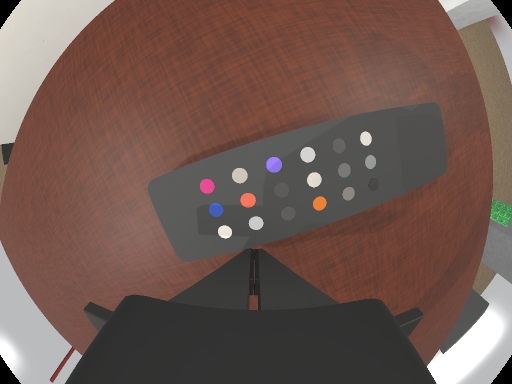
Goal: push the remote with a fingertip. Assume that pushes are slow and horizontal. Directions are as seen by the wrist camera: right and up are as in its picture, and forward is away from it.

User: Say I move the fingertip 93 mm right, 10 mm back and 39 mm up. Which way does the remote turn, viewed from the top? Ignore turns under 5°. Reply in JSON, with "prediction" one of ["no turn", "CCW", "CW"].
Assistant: {"prediction": "no turn"}

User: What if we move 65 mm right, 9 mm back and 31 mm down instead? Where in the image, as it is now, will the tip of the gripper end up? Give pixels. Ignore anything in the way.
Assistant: (356, 299)
